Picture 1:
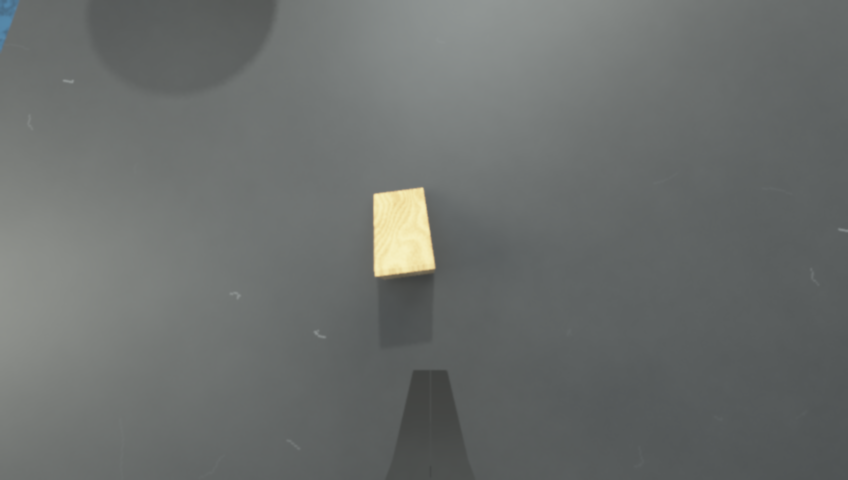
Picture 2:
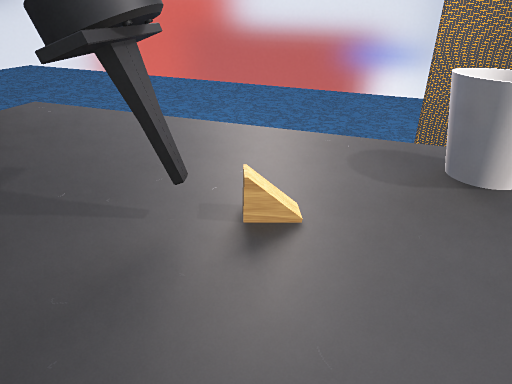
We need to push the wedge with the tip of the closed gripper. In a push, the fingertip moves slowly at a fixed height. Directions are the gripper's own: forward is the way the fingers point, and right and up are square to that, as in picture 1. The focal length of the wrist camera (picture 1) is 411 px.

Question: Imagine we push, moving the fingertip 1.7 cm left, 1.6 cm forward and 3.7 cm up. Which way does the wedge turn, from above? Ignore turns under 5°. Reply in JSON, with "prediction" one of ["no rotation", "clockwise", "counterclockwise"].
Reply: {"prediction": "clockwise"}

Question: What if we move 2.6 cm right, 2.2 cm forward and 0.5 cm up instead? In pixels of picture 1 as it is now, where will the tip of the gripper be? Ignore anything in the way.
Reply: (492, 335)
